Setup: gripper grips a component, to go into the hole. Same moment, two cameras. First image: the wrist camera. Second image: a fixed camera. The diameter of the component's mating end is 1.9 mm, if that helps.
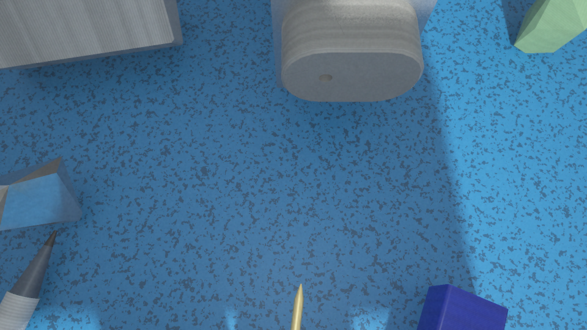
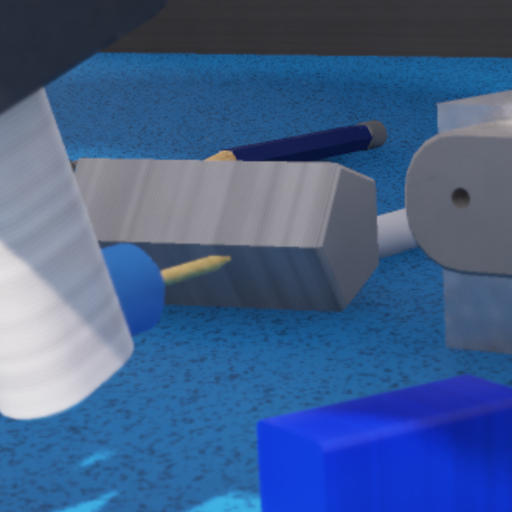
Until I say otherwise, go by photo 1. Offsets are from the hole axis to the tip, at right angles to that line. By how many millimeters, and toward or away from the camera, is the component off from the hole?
0.8 mm away from the camera.

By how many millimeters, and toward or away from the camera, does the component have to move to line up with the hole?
0.8 mm toward the camera.

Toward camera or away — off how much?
0.8 mm away from the camera.

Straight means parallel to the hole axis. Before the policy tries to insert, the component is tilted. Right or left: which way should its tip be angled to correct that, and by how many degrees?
Left, 8 degrees

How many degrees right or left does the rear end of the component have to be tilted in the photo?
8° right.

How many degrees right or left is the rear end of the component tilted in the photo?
8° left.

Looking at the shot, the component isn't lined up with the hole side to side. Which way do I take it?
Right
